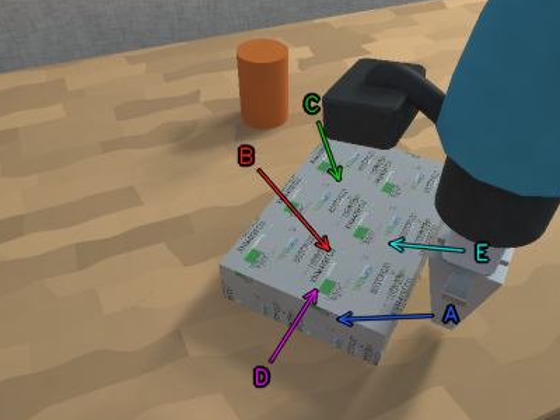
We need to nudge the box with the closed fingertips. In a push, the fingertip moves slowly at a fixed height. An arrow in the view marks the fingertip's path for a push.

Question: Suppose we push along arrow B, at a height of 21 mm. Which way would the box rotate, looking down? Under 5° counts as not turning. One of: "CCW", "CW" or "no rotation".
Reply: CCW
